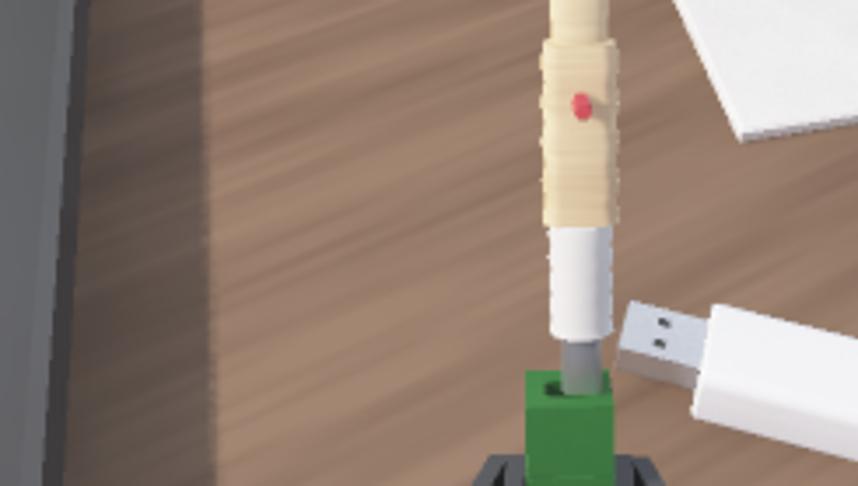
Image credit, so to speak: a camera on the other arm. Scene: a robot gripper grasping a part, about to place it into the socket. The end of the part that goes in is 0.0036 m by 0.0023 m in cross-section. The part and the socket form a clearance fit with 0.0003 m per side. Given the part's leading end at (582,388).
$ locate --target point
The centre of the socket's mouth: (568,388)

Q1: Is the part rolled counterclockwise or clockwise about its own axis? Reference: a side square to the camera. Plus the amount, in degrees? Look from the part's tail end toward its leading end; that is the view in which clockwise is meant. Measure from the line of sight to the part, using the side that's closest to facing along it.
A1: Unclear from this view: somewhere between 19° clockwise and 21° counterclockwise. A closer look or another angle would help.
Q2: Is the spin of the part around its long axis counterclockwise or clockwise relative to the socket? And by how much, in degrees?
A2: Unclear from this view: somewhere between 6° clockwise and 34° counterclockwise. A closer look or another angle would help.
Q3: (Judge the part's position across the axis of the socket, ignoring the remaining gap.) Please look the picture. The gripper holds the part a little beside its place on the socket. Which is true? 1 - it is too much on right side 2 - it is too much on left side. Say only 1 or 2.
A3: 1
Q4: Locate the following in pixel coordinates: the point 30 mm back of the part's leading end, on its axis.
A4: (579,58)
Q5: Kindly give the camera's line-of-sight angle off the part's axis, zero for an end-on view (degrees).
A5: 63°
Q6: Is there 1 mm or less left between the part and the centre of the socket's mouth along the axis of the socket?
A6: Yes
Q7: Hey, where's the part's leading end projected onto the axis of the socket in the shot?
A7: (568,386)
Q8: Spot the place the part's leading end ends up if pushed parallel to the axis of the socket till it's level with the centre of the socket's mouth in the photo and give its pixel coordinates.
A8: (582,390)
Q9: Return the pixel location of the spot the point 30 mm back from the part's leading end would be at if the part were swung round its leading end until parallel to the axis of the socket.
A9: (580,60)
